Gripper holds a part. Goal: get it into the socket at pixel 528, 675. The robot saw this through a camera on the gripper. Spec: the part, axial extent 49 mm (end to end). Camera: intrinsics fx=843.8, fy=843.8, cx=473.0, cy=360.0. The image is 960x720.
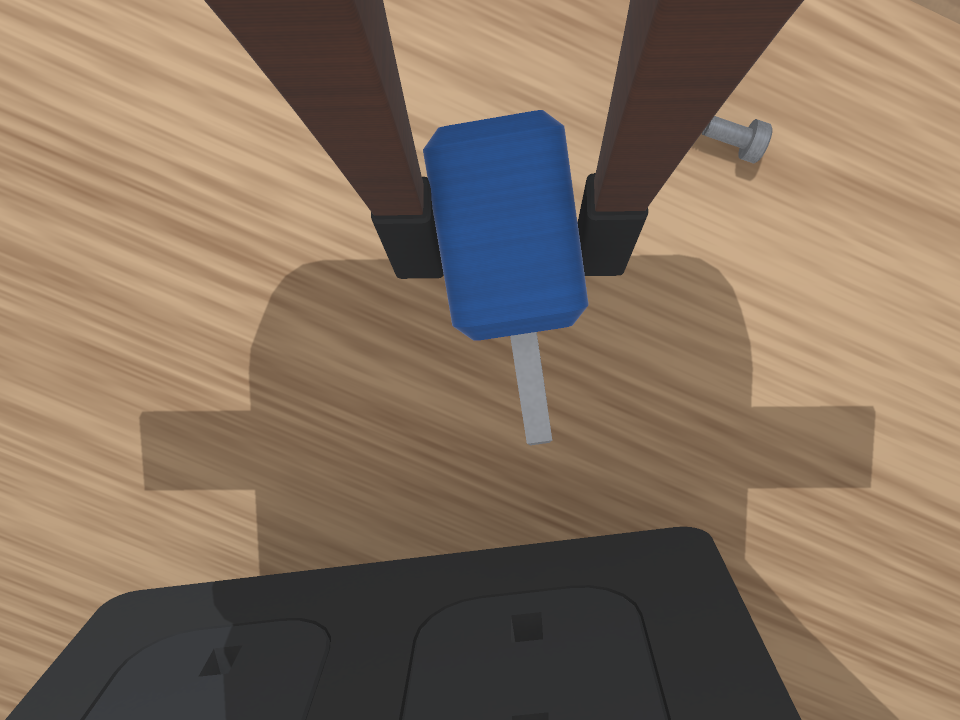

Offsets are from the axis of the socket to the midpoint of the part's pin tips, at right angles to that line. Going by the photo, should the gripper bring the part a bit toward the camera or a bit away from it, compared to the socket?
A bit toward the camera, 41.4 mm.

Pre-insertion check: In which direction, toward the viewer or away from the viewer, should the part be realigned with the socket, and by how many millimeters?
Toward the viewer, 41.4 mm

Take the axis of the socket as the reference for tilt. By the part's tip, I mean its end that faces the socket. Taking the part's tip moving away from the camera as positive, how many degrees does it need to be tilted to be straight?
4°

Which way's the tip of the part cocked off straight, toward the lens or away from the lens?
Toward

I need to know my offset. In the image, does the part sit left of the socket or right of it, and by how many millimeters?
Right of it, 6.9 mm

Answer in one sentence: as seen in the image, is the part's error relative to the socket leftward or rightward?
Its error is rightward.
